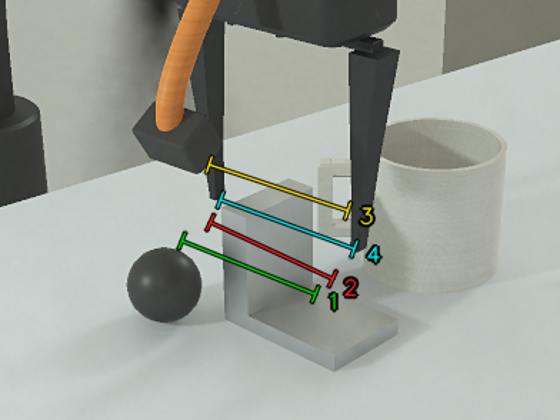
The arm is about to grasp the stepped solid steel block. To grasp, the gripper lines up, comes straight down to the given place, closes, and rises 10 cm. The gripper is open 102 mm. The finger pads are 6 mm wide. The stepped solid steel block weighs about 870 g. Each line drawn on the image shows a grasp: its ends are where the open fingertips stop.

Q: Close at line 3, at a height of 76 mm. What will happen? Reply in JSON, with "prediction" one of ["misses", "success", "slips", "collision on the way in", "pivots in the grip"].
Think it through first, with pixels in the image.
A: Open fingertips: [209, 164] and [347, 210]
Way in: clear.
Between the pads: nothing. They close 5 mm short of it.
Answer: {"prediction": "misses"}
